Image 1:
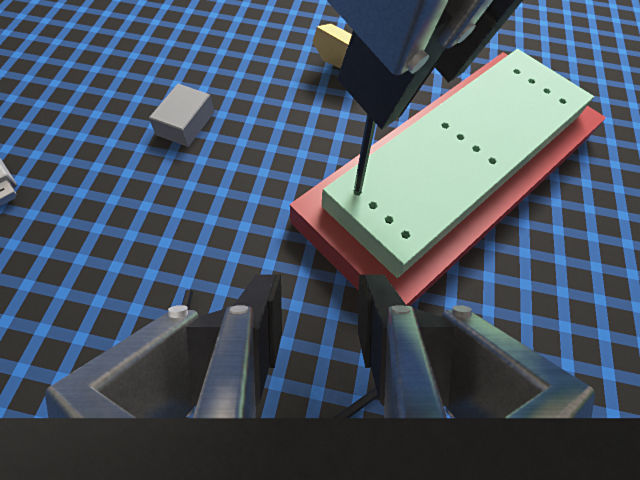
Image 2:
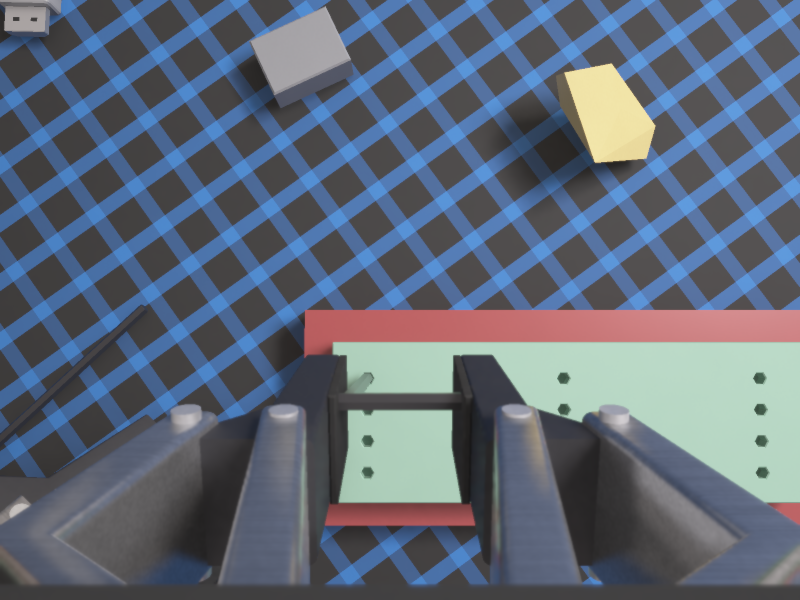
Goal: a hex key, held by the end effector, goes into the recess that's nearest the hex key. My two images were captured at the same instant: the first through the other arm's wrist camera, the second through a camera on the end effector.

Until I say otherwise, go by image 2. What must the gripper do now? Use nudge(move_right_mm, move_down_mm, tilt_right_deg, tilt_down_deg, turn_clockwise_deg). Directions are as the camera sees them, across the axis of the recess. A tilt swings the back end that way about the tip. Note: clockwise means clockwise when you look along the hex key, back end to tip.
nudge(0.0, 0.1, 0, 0, 0)
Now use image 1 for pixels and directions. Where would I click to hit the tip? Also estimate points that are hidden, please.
x=357, y=189
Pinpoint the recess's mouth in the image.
x=357, y=191
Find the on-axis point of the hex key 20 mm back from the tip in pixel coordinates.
x=363, y=158
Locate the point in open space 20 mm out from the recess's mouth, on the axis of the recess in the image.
x=363, y=162
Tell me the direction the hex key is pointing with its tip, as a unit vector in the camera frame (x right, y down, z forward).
[-0.04, 0.48, 0.87]
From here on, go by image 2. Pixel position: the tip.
x=366, y=378
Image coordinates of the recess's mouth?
x=367, y=378
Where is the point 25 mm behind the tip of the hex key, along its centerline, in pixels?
x=362, y=383
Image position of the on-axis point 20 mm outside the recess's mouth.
x=363, y=383
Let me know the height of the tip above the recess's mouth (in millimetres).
1.8
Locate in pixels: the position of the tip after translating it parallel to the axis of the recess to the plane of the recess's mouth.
x=367, y=378
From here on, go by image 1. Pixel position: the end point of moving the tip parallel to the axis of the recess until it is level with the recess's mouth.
x=357, y=191
